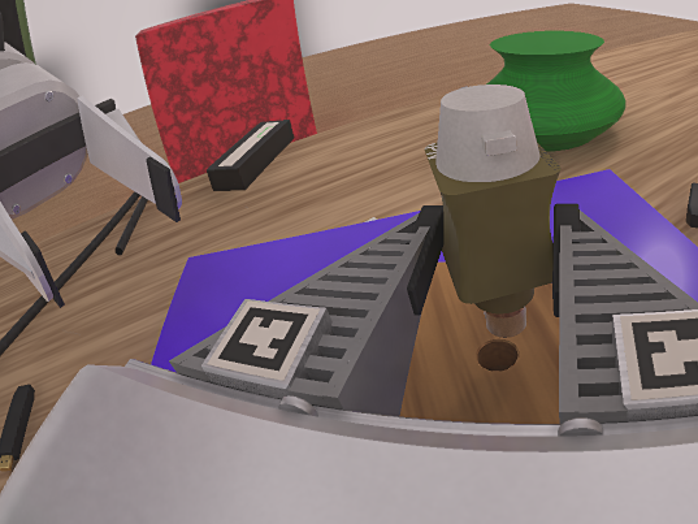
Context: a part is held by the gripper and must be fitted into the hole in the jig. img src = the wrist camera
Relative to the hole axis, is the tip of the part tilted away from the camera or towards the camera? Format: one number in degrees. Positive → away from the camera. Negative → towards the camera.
-1

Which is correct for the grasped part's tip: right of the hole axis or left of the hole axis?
Right

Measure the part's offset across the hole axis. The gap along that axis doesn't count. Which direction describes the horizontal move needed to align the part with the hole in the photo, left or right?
Left

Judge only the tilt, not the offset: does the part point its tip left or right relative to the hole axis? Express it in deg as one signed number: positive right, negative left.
0

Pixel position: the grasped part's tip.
(506, 324)

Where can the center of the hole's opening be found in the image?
(497, 354)

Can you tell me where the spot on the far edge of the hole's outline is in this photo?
(495, 340)

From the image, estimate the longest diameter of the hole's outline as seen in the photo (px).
41

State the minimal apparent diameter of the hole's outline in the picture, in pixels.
30

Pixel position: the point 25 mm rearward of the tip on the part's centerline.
(497, 246)

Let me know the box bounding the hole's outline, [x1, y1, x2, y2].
[477, 340, 517, 370]

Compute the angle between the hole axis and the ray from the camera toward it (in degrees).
41

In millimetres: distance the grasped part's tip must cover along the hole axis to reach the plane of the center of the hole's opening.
10.5 mm

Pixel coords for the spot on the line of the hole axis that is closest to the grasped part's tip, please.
(492, 328)

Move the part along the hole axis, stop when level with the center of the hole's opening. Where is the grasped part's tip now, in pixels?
(510, 350)
